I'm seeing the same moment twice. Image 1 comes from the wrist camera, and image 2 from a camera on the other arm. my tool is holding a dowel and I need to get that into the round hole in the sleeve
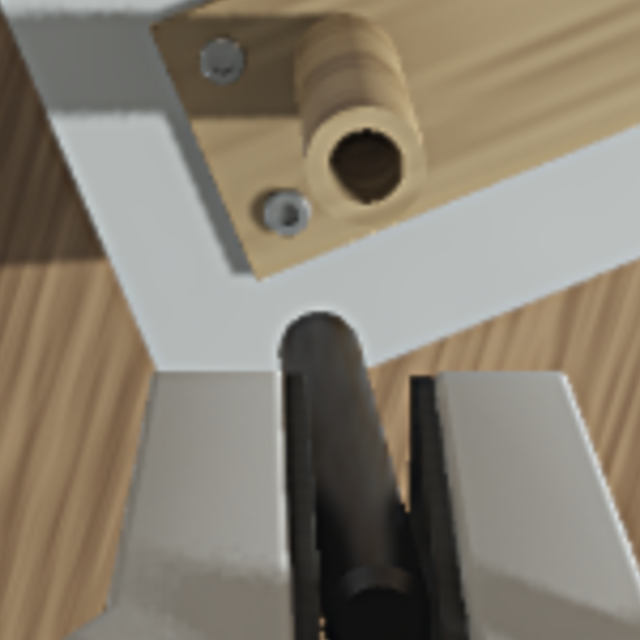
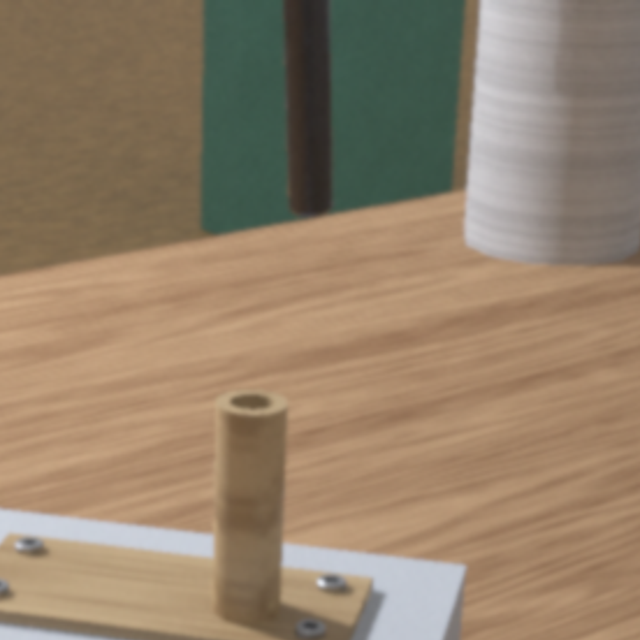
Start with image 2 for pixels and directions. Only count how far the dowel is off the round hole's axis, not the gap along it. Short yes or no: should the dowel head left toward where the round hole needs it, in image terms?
Yes
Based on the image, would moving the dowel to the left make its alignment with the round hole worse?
No
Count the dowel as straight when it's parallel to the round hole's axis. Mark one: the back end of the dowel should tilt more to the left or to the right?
right
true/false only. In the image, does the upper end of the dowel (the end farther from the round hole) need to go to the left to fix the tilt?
false
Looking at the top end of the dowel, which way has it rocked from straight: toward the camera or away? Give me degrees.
Toward the camera, 2°
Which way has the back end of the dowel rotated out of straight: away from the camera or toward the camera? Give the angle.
Toward the camera, 2°
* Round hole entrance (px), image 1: (366, 166)
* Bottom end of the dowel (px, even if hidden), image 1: (318, 349)
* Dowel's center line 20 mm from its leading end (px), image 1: (339, 441)
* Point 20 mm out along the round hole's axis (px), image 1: (381, 244)
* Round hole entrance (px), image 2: (252, 401)
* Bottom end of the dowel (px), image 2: (311, 213)
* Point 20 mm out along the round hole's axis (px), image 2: (255, 265)
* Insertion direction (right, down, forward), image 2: [-0.01, 0.91, 0.42]
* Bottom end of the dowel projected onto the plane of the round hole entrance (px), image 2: (303, 399)
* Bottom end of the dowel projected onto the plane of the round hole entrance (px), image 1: (305, 230)
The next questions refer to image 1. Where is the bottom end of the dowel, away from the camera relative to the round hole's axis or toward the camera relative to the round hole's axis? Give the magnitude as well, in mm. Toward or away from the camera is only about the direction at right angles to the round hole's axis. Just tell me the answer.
4.7 mm away
